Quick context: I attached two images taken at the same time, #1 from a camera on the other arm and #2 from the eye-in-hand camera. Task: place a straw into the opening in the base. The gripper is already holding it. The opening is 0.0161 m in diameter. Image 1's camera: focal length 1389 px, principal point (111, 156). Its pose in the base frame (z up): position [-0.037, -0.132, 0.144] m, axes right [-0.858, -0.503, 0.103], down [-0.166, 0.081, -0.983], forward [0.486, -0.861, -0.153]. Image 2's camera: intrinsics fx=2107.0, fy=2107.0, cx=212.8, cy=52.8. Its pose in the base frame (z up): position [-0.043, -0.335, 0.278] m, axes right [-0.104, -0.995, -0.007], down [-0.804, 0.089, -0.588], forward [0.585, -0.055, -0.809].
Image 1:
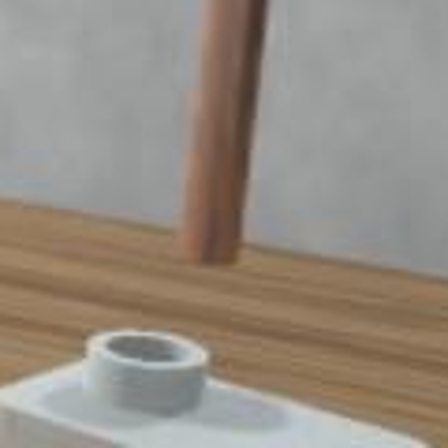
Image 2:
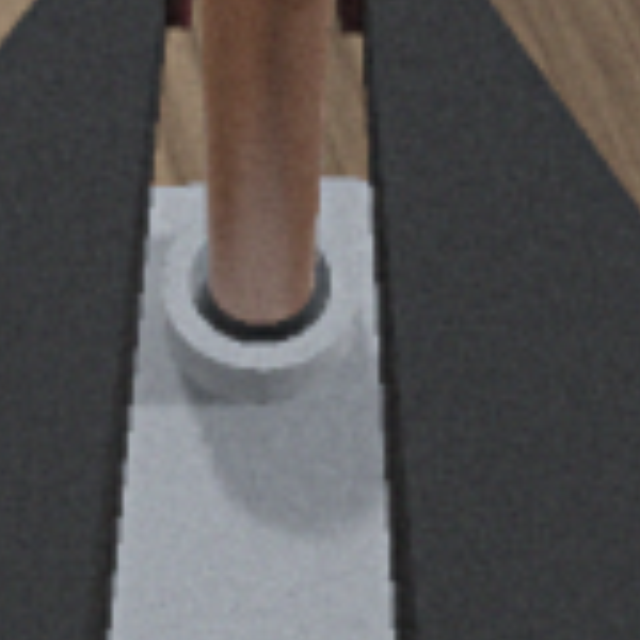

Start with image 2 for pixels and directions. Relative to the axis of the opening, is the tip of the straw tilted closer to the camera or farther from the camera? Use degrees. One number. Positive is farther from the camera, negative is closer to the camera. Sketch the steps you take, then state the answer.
If it were straight, the straw would be seen about 30° from end-on
It's seen about 30° from end-on
Its back end leans 30 - 30 = 0°
Answer: 0
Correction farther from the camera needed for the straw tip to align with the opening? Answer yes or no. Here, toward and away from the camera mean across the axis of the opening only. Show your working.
Image 2: tip at (261, 276), opening at (260, 281)
Image 1: tip at (208, 258), opening at (148, 348)
Let g be the gap along the axis, d the offset away from image 2's camera, and s the offset to the right in image 2
s ≈ 0.1 mm
In image 2 it looks 0.5 mm out along the axis: 0.5 g + 0.87 d = 0.5
In image 1 it looks 16.9 mm out along the axis: 0.96 g + 0.16 d + 0.23 s = 16.9
Solving: g = 19.3 mm, d = -10.5 mm
Answer: Yes
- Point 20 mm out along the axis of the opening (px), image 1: (160, 242)
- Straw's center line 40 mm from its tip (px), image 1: (234, 32)
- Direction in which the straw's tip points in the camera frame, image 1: [-0.10, 0.98, 0.16]
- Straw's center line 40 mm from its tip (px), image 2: (264, 44)
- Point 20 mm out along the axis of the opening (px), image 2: (262, 185)
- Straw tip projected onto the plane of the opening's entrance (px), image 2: (259, 364)
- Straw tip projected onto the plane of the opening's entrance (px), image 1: (196, 363)
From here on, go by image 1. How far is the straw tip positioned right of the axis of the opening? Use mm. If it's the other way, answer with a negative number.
8.8
